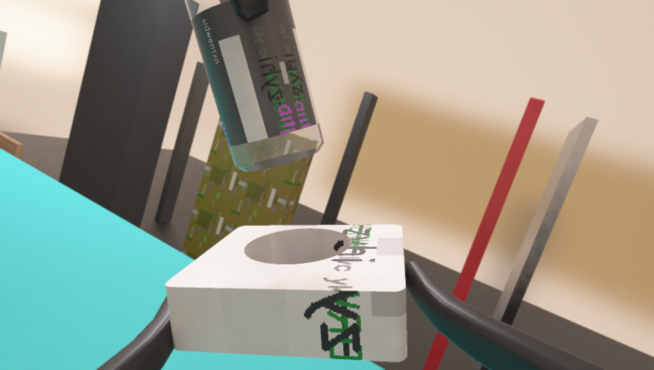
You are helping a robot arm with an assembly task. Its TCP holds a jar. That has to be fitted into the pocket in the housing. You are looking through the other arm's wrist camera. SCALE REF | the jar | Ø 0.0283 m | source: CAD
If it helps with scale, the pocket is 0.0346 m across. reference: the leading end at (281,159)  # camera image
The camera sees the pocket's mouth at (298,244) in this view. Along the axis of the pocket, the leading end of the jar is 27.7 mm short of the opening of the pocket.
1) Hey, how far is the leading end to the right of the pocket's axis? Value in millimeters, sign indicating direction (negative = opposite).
-3.1

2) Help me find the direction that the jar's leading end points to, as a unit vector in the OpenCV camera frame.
[0.24, 0.95, 0.20]

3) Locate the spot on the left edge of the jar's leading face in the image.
(243,169)

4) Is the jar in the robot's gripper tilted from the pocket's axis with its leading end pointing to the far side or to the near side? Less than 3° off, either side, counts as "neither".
neither

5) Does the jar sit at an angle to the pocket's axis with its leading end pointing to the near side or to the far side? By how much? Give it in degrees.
Far side, 0.3°

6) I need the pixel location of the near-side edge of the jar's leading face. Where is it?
(281,164)

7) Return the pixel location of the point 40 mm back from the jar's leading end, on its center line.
(244,26)

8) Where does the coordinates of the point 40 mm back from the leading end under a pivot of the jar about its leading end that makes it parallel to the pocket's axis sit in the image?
(270,23)

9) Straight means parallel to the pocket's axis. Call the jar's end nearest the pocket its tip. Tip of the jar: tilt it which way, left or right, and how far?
10.8° to the left

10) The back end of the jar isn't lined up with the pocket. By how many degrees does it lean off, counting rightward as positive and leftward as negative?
-10.8°

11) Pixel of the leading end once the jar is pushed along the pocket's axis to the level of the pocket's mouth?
(288,245)
